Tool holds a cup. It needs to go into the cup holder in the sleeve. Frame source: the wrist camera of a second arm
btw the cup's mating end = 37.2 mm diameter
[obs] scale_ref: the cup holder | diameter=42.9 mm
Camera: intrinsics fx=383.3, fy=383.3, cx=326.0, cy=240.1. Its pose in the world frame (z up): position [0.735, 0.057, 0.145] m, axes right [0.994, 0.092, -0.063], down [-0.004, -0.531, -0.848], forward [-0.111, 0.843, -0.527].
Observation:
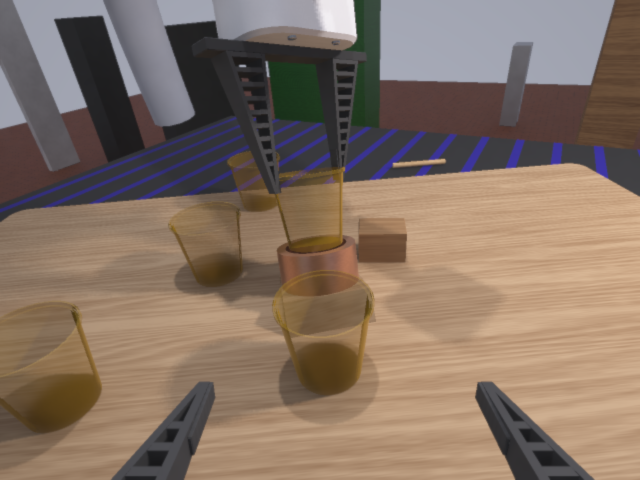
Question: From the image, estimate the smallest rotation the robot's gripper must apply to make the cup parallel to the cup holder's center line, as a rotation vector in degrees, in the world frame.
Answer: [0, 0, 0]
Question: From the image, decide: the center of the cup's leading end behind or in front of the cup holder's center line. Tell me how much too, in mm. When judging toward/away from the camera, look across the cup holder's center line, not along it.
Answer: Can't tell exactly from this view: probably between 10.0 mm in front and 2.0 mm behind. A closer look or another angle would help.
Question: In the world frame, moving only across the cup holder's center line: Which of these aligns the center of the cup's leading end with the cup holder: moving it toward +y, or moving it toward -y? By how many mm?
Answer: Can't tell exactly from this view: somewhere between 5.0 mm -y and 6.0 mm +y. I'd look again from closer, or from another side.
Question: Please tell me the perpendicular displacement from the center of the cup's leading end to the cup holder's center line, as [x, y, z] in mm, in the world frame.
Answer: [0.0, 0.0, 0.0]
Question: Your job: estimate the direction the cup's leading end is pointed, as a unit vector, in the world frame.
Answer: [0.09, -0.30, -0.95]
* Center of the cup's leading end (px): (315, 244)
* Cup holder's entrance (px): (315, 244)
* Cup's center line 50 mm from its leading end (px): (306, 172)
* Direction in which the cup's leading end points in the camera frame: [0.12, 0.96, 0.24]
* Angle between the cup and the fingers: 0.0°
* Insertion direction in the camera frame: [0.12, 0.96, 0.24]
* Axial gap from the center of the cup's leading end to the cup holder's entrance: 0.2 mm
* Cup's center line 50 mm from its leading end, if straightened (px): (306, 172)
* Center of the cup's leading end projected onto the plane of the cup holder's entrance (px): (315, 244)
